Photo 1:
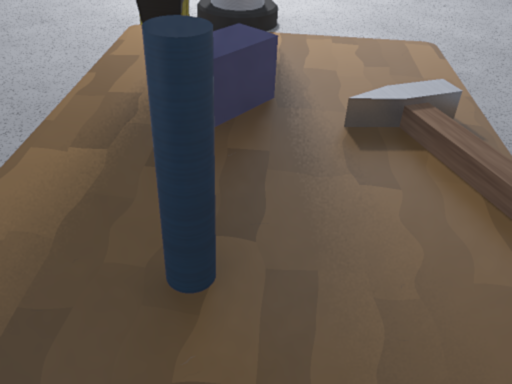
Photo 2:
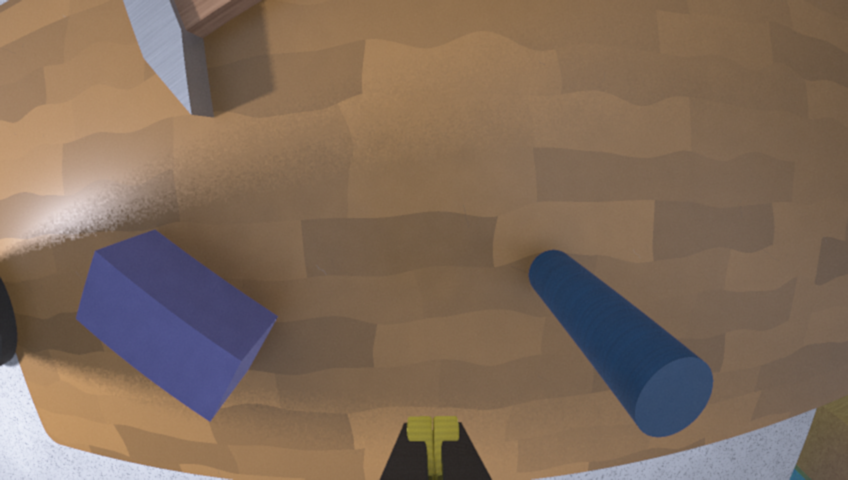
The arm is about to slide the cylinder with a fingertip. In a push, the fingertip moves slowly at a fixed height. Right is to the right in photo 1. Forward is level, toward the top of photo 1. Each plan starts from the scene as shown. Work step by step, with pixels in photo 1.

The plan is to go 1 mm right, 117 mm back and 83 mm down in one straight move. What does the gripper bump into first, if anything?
Path of the gripper's tip: (165, 23) to (134, 354)
Height above the table: 98 mm to 15 mm
After 43 mm, a finger hits the cylinder at (172, 15).
Answer: The cylinder

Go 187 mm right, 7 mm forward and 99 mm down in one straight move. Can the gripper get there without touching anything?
Path of the gripper's tip: (165, 23) to (495, 200)
Height above the table: 98 mm to -1 mm
After 191 mm, a finger hits the hammer at (489, 168).
Answer: No.

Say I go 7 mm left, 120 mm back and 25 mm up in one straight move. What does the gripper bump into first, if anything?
Path of the gripper's tip: (165, 23) to (46, 74)
Height above the table: 98 mm to 122 mm
After 46 mm, a finger hits the cylinder at (157, 17).
Answer: The cylinder
